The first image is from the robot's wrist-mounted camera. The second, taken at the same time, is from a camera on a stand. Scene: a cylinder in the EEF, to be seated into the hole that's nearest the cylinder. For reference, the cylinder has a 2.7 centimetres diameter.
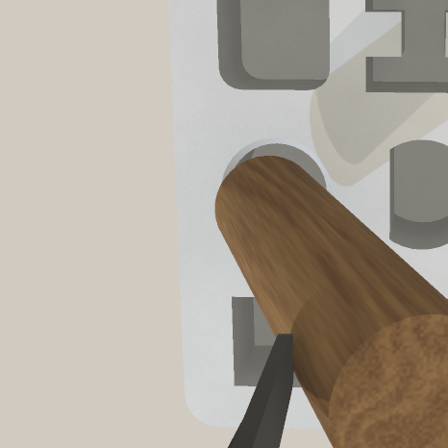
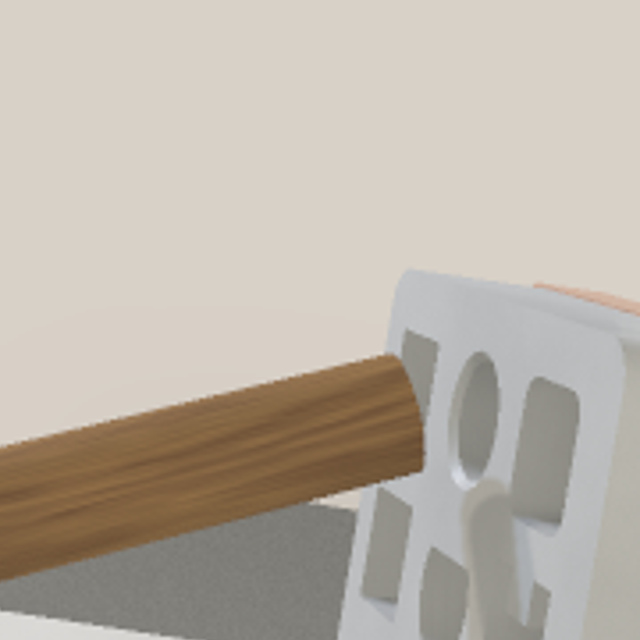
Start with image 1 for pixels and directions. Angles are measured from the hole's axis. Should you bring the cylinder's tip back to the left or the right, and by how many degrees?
The right, 21°
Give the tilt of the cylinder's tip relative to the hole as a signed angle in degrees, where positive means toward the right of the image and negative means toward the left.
-21°
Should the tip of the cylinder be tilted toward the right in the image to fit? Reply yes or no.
yes
